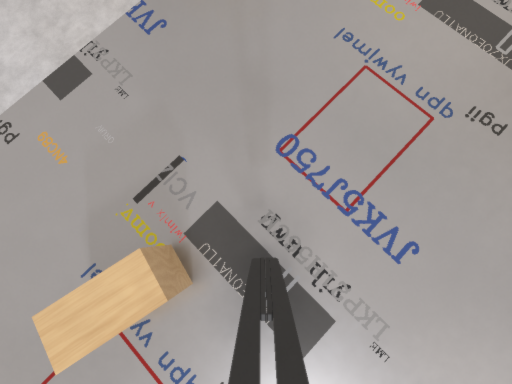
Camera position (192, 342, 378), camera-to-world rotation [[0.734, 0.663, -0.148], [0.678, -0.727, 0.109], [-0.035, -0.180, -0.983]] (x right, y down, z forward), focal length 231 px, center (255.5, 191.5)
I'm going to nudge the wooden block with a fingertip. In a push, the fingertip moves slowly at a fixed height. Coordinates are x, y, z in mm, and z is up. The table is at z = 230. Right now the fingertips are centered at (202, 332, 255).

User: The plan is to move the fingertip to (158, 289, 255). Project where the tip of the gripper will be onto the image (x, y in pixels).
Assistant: (147, 264)

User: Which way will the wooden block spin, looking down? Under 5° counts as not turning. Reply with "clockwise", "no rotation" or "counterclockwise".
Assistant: counterclockwise

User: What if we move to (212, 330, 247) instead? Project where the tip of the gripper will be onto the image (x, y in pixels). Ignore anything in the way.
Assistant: (276, 275)

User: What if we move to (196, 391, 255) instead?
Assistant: (329, 172)

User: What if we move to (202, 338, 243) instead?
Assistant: (272, 249)

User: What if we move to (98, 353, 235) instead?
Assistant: (172, 124)
